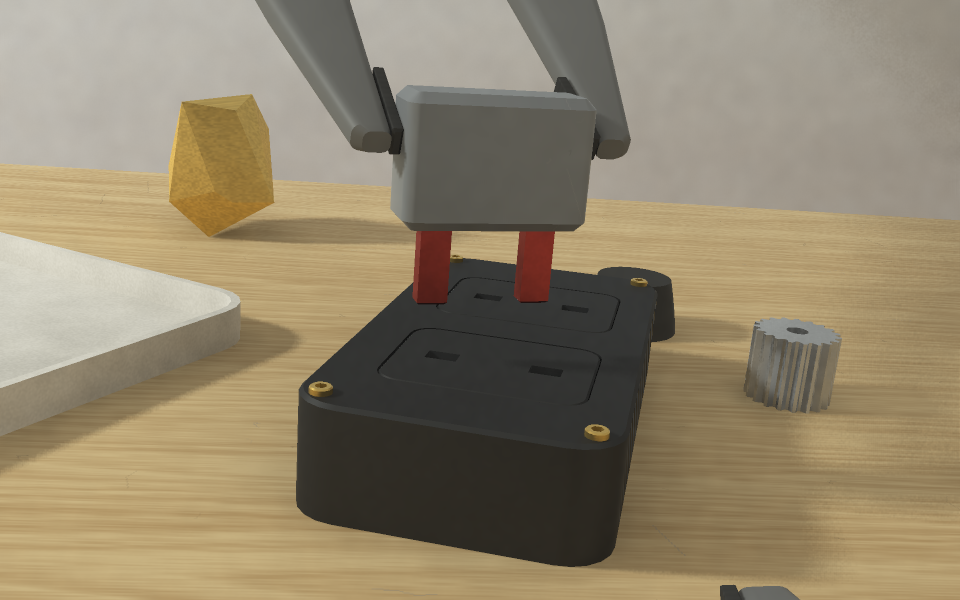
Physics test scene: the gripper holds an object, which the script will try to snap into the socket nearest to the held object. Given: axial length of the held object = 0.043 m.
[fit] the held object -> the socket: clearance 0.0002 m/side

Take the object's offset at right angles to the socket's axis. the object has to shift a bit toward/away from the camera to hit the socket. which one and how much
toward, 4 mm

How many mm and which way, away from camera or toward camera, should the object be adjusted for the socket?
4 mm toward the camera.

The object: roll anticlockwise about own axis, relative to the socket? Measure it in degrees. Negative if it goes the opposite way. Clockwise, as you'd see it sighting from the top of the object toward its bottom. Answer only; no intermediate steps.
+29

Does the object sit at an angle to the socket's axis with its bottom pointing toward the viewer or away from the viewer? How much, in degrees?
0 degrees
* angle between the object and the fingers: 66 degrees
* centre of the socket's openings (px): [493, 363]
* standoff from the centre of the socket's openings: 12 mm

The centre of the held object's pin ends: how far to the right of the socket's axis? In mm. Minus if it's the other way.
-4

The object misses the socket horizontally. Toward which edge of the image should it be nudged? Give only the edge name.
right
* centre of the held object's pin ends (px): [480, 301]

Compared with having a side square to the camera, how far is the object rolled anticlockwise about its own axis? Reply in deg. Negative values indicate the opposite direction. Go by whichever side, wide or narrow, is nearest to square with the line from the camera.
+18
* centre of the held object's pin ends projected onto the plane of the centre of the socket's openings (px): [476, 356]

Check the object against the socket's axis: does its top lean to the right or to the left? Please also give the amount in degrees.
0 degrees

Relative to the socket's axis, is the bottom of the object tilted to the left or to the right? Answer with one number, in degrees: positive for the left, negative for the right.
0
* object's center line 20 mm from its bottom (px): [488, 207]
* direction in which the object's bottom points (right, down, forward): [-0.08, 0.95, 0.29]
